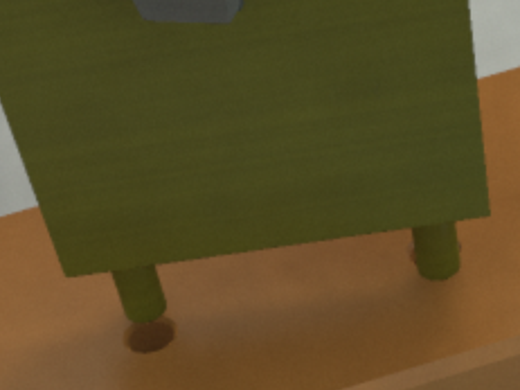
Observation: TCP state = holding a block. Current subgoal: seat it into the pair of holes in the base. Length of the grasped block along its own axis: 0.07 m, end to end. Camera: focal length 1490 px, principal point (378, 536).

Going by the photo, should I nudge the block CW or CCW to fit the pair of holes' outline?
Nudge it 14° CCW.
